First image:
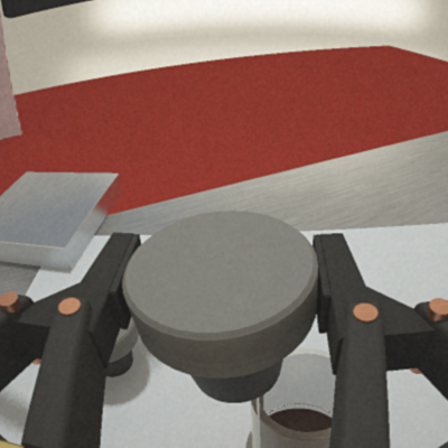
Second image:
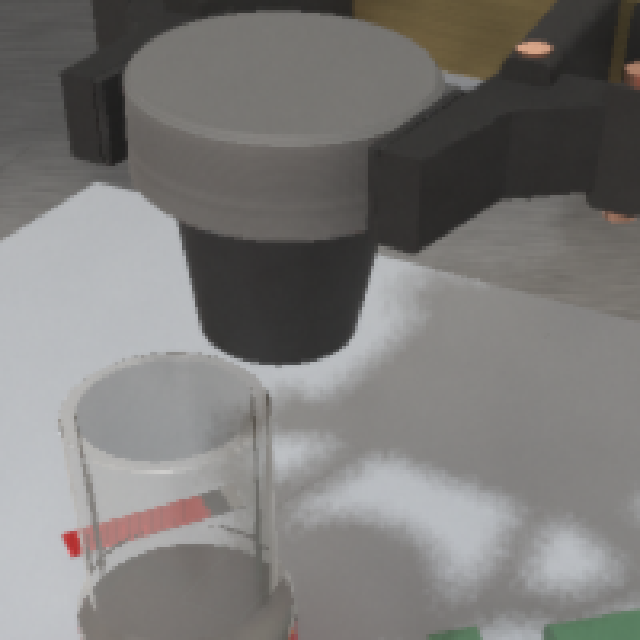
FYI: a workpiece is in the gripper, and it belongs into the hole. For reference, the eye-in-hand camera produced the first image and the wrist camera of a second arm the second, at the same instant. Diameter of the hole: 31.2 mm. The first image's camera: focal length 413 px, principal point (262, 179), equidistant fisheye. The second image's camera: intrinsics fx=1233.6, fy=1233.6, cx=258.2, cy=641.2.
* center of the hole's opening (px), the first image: (307, 390)
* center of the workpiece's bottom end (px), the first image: (236, 366)
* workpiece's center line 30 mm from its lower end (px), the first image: (222, 289)
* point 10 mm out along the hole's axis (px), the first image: (309, 373)
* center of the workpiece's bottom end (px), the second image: (278, 321)
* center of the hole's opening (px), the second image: (164, 407)
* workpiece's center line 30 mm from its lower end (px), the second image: (282, 129)
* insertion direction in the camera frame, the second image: [0.04, 0.71, 0.70]
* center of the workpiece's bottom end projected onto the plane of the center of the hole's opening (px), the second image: (282, 431)
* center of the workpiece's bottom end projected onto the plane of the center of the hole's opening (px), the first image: (240, 404)
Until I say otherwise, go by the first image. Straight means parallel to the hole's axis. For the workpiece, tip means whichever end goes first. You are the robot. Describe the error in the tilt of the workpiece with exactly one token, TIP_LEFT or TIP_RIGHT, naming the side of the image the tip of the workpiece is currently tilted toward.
TIP_RIGHT
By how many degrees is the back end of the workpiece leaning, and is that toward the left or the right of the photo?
3°, toward the left.
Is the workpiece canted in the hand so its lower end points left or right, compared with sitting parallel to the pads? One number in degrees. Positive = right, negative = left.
3
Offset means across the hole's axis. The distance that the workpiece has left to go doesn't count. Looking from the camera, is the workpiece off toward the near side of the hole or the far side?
Near side
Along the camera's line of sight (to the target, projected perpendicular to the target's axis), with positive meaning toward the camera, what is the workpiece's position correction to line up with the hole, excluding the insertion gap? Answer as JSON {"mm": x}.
{"mm": -6}
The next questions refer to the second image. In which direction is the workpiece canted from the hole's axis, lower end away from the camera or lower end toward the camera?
away
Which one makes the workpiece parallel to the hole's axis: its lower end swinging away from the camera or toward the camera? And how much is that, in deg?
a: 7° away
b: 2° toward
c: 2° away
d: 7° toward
b
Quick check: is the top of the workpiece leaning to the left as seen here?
No.
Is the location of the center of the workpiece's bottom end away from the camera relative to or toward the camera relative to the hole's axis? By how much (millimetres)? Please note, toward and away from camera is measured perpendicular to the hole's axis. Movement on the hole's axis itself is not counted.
toward, 10 mm
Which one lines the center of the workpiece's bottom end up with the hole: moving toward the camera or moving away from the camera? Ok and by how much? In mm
away, 10 mm
